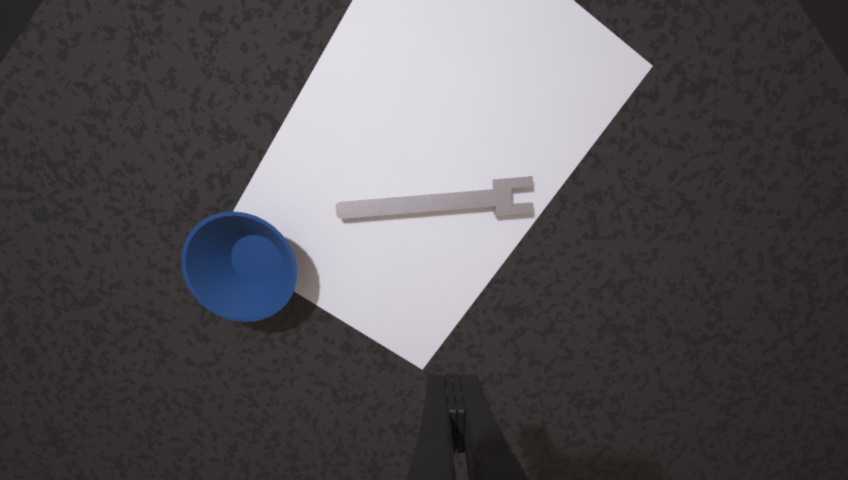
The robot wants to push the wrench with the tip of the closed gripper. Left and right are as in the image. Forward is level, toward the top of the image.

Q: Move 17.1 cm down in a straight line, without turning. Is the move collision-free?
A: Yes
